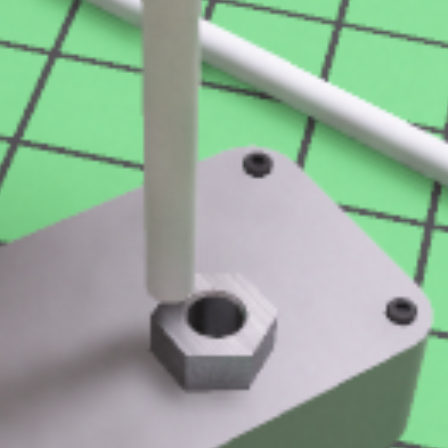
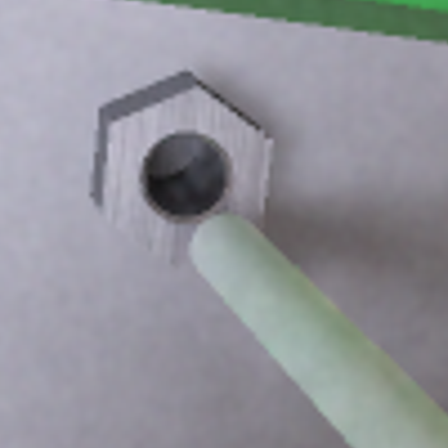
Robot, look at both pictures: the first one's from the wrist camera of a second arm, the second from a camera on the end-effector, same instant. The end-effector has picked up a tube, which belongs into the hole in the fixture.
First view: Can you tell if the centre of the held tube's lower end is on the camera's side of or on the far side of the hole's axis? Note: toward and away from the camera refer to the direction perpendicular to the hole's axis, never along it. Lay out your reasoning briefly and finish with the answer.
The first view: tip at x=170, y=284, hole at x=215, y=313
The second view: tip at x=225, y=248, hole at x=187, y=178
Let g be the gap along the axis, d the offset away from the first view's camera, and s the offset to the right in the first view
s ≈ -6.2 mm
In the first view it looks 3.3 mm out along the axis: 0.67 g + 0.74 d + 0.02 s = 3.3
In the second view it looks -0.7 mm across the axis (right is positive): -0.98 d - 0.21 s = -0.7
Solving: g = 2.9 mm, d = 2.0 mm
=> Far side

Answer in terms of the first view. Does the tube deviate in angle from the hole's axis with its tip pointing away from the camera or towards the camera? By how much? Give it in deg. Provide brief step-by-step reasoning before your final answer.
If it were straight, the tube would be seen about 43° from end-on
It's seen about 40° from end-on
Its rear end leans 43 - 40 = 3° towards the camera, so its tip points away from the camera
=> Away, 3°

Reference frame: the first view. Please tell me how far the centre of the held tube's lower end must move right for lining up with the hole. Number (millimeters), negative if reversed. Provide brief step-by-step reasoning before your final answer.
Tip at x=170, y=284, hole at x=215, y=313
Gap along the axis ≈ 2.8 mm
Pushed straight in, it lands at x=169, y=298
Its miss has a component of 46.7 px left
Scale that way ≈ 7.56 px/mm
Offset = 46.7 / 7.56 = 6.2 mm
=> 6.2

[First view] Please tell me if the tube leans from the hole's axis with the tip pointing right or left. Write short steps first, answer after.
Tip at x=170, y=284
30 mm back along its center line: x=170, y=116
If it were straight, that would be at x=178, y=107
The difference has a component of 7.4 px left
At about 8.6 px/mm, that's 7.4 / 8.6 = 0.9 mm
Its rear end leans asin(0.9 / 30) = 2° that way, so its tip points right
=> Right
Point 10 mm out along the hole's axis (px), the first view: x=219, y=260
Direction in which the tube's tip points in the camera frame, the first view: [-0.06, 0.55, 0.83]
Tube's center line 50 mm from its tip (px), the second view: x=394, y=426
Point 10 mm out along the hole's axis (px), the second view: x=206, y=206
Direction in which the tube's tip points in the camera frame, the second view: [-0.38, -0.37, 0.85]
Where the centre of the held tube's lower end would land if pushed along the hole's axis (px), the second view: x=220, y=239

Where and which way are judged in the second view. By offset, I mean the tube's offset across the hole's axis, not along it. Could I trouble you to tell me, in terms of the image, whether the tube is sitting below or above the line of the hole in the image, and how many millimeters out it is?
Below, 6.0 mm
